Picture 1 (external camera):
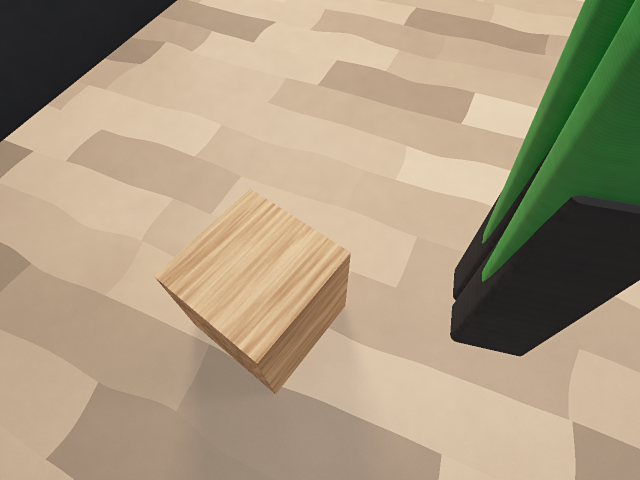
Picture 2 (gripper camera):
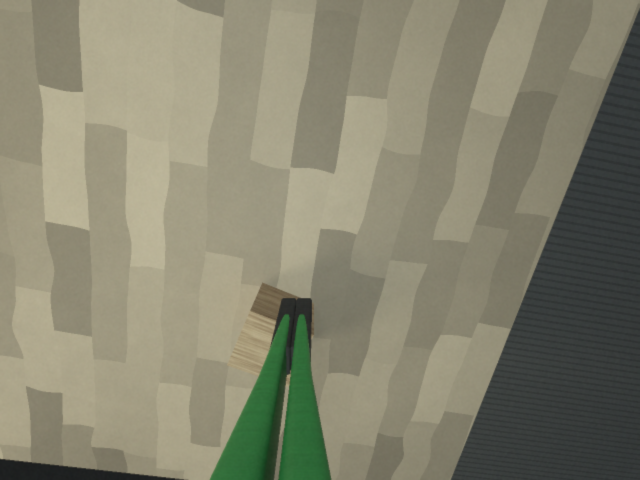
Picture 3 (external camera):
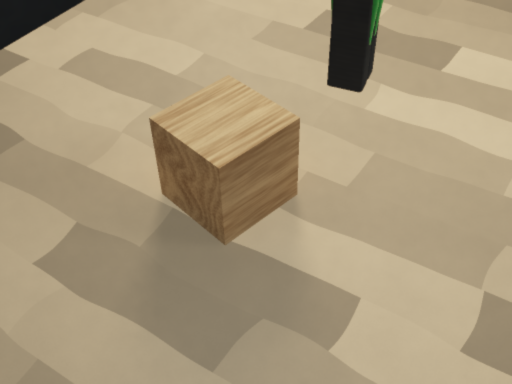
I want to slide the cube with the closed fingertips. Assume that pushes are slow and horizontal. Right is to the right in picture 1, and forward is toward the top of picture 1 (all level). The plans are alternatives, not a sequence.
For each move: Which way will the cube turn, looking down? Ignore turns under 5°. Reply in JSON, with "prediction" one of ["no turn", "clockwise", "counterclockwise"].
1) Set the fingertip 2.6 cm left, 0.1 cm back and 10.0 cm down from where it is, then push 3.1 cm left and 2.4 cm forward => {"prediction": "clockwise"}
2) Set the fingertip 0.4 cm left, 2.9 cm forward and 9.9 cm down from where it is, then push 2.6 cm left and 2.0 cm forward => {"prediction": "counterclockwise"}
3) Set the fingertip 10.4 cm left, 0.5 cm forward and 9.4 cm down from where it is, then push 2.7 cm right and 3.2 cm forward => {"prediction": "clockwise"}
